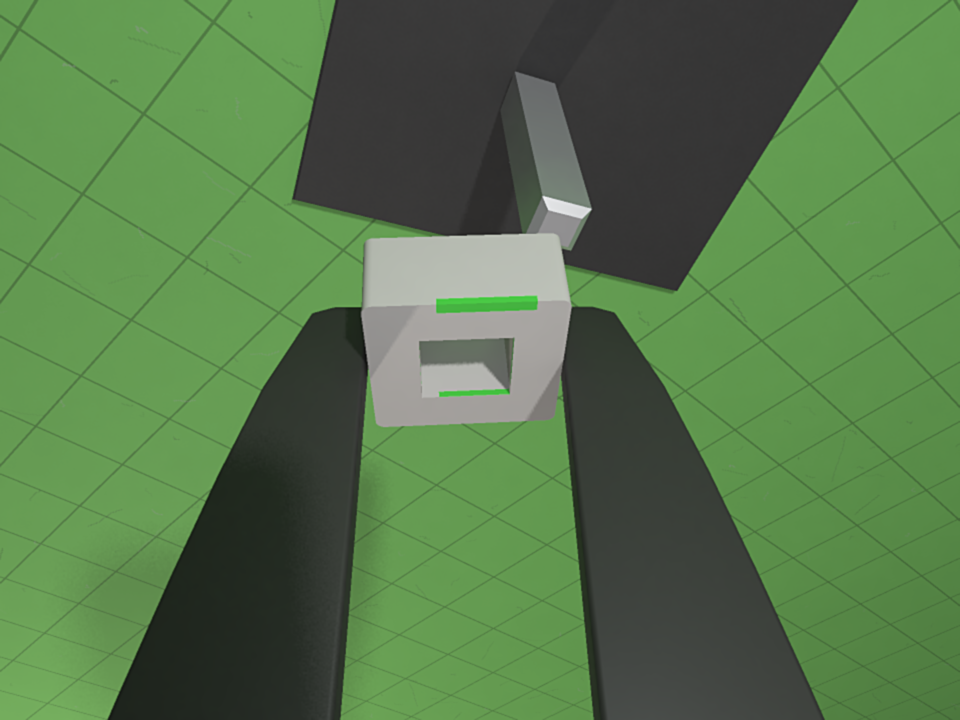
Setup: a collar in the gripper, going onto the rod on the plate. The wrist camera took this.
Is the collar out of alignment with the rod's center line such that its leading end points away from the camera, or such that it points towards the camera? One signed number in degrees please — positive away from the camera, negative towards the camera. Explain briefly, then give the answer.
If it were straight, the collar would be seen about 40° from end-on
It's seen about 47° from end-on
Its tail end leans 47 - 40 = 7° away from the camera, so its leading end points towards the camera
Answer: -7

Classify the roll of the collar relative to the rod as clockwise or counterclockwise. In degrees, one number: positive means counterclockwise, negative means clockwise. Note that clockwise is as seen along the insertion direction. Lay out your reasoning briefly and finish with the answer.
Across its leading end, its midline runs from (370, 304) to (551, 298)
Matched to the rod, that would run from (373, 284) to (545, 317)
So it's rolled about 18° counterclockwise
Answer: 18

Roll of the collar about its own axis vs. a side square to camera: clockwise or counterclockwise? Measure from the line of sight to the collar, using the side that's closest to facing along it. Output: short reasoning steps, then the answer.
Across its leading end, its midline runs from (370, 304) to (551, 298)
Square to the camera, that would run from (371, 307) to (552, 295)
So it's rolled about 3° clockwise
Answer: clockwise

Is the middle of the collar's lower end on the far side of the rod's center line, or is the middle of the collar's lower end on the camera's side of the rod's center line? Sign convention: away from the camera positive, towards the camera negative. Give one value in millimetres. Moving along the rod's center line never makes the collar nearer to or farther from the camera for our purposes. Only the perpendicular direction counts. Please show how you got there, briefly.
Leading end at (461, 301), rod at (558, 228)
Gap along the axis ≈ 41.7 mm
Pushed straight on, it lands at (449, 146)
Its miss has a component of 99.8 px towards the camera
Scale that way ≈ 4.77 px/mm
Offset = 99.8 / 4.77 = 20.9 mm
Answer: -20.9

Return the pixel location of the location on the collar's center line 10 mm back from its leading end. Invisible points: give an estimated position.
(465, 358)

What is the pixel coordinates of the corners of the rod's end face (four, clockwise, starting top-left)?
(548, 210), (581, 218), (567, 247), (535, 239)

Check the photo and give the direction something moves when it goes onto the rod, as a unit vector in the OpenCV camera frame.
[-0.07, -0.69, 0.72]

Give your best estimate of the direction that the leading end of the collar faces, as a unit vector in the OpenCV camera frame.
[-0.06, -0.78, 0.62]

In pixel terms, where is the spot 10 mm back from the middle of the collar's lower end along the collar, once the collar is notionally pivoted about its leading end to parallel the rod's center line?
(466, 351)
